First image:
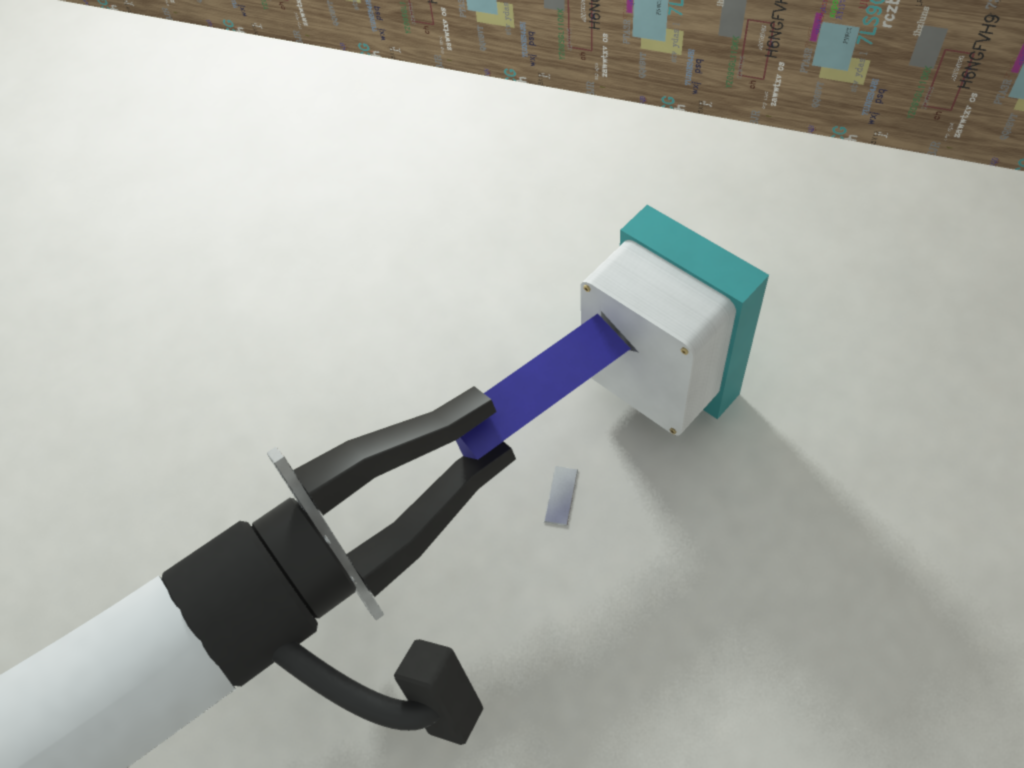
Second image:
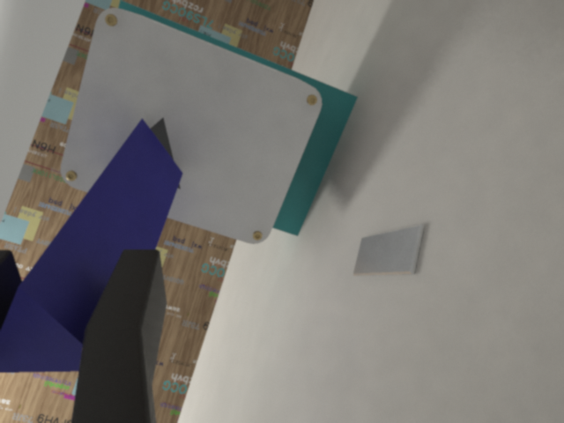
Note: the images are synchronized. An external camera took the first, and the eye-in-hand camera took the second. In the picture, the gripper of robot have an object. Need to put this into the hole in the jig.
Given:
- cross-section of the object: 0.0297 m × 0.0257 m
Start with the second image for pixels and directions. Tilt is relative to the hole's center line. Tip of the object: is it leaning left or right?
Right.
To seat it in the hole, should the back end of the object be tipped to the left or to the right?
right
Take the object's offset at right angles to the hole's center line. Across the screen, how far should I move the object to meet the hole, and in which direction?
1 mm to the right
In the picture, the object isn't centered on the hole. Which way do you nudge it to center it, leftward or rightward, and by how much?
Rightward, 1 mm
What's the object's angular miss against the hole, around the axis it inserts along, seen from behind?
21.1 degrees counterclockwise
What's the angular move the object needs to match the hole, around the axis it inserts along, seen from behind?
21.1 degrees clockwise
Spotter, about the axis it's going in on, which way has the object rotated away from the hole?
Counterclockwise
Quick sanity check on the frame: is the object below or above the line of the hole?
Above
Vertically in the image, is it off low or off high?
High
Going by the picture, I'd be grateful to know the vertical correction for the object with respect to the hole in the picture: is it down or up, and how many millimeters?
Down, 2 mm
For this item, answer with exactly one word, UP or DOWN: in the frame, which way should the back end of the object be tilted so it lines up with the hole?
UP
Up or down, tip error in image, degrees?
Up 9.5°
